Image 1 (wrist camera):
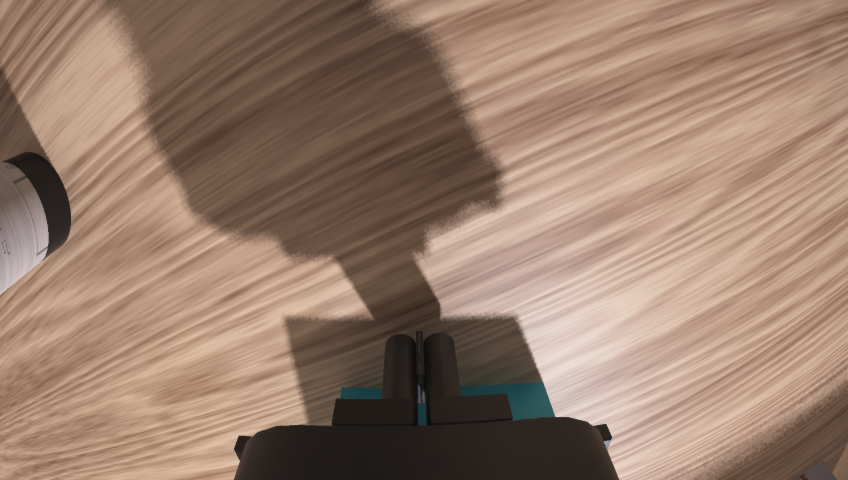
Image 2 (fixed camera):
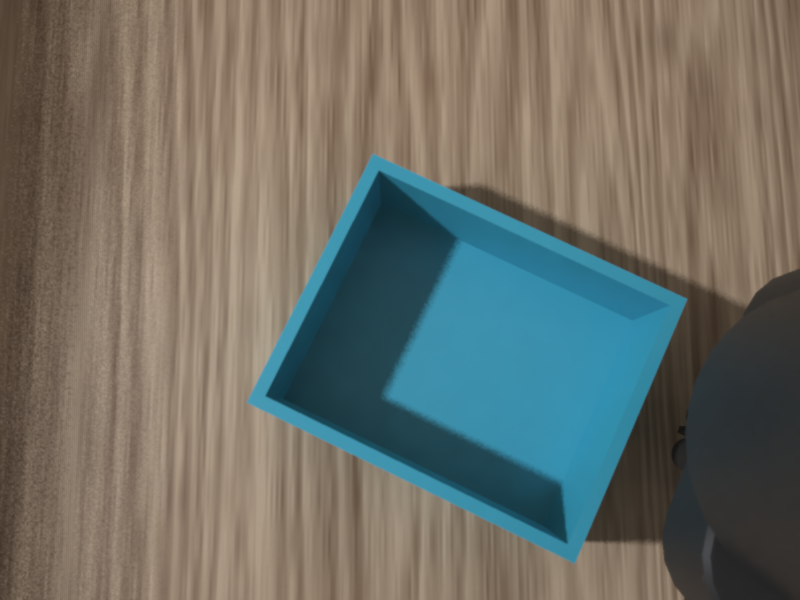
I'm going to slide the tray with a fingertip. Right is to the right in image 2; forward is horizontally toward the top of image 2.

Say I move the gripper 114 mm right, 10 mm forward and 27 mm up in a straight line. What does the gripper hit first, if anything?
Nothing
